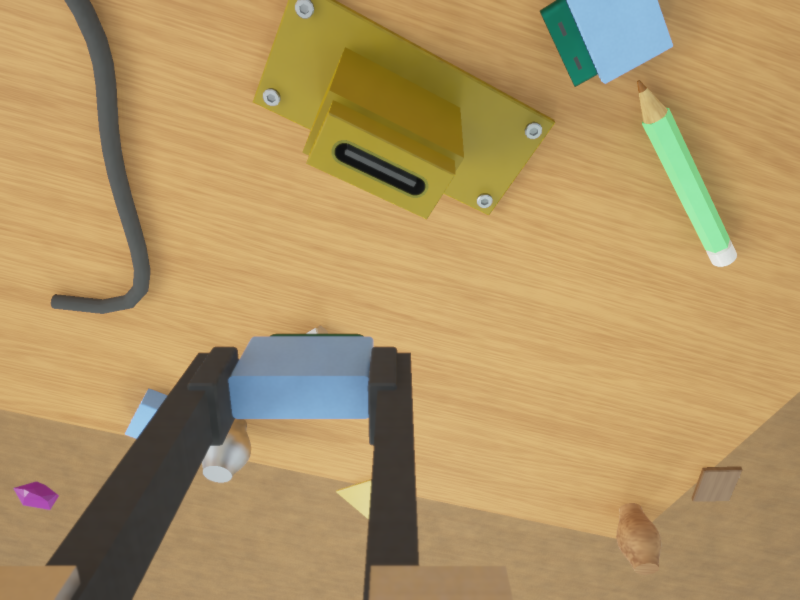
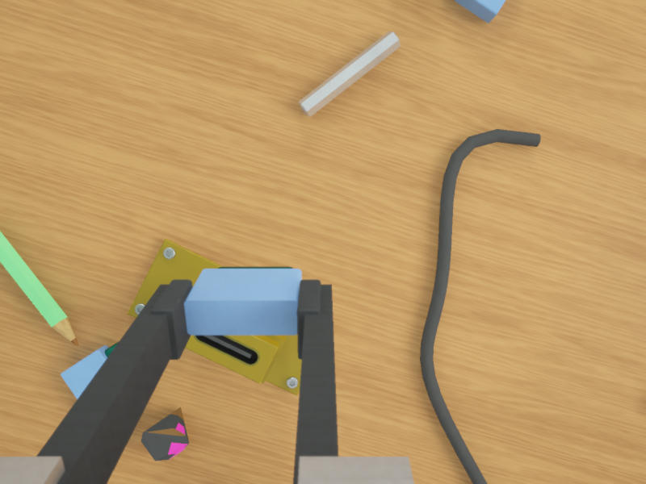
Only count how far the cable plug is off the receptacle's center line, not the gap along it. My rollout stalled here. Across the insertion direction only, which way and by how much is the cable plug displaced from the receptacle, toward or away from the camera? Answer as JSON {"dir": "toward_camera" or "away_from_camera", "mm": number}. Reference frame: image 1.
{"dir": "away_from_camera", "mm": 36}

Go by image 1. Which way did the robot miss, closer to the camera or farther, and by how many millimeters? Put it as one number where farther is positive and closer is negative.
+36 mm

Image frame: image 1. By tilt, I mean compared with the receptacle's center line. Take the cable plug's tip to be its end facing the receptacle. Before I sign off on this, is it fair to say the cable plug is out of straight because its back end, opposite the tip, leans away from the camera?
No

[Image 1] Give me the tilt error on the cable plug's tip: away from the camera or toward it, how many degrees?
Away from the camera, 19°

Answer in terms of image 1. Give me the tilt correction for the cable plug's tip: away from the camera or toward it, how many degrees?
Toward the camera, 19°

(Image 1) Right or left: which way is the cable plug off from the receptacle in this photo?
It's off to the left.

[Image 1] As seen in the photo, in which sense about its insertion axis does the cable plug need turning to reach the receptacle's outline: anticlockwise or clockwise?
clockwise

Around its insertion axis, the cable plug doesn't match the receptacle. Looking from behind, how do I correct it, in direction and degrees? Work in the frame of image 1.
Clockwise by 27°
